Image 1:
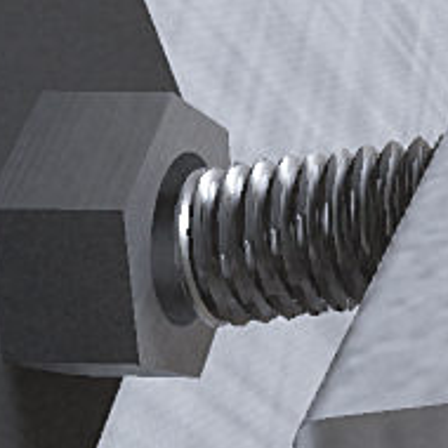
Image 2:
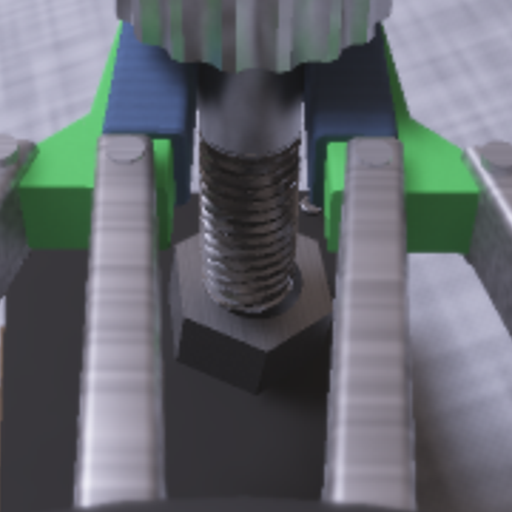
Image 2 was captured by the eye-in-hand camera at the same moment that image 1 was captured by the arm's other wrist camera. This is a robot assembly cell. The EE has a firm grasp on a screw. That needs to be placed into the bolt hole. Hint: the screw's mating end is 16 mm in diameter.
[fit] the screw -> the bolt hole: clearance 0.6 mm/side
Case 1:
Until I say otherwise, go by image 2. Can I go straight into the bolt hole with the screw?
Not yet. Tilt the screw's rear end 8.0° right and 2.7° closer to the camera, pivoting on its tip. Move the screw 1 mm right and 3 mm farther from the camera. Then guide it straight in.
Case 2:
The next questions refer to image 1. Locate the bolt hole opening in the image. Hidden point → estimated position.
(187, 238)
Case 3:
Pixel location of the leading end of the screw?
(206, 248)
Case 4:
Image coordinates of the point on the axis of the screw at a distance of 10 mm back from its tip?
(306, 234)
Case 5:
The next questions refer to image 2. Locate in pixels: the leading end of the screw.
(248, 278)
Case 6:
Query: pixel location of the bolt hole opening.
(253, 277)
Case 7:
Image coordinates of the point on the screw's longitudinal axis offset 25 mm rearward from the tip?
(249, 168)
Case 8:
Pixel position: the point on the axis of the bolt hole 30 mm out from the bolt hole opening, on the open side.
(281, 157)
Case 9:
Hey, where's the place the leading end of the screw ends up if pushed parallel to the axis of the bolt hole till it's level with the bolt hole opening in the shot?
(245, 289)
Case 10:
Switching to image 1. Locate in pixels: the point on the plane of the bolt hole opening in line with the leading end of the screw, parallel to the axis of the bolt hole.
(174, 247)
